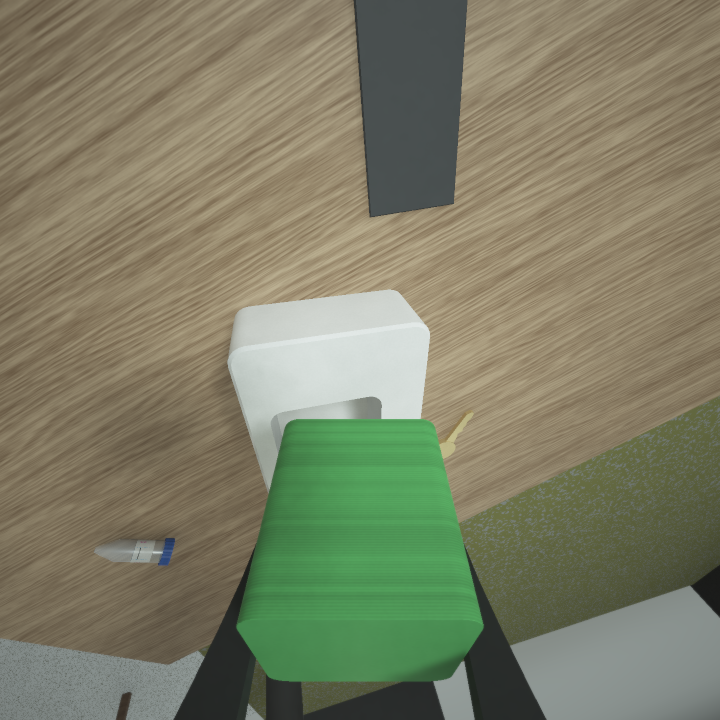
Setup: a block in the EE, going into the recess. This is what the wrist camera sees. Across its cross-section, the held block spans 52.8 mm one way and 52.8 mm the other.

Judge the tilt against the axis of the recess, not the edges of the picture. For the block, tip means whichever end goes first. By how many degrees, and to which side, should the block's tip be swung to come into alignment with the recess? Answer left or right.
13 degrees, left
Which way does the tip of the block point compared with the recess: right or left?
Right
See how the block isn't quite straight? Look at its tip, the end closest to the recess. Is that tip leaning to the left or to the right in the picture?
Right
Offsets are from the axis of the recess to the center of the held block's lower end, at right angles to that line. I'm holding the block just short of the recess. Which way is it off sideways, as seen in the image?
Right.
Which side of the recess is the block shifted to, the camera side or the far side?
The camera side, 26.7 mm.
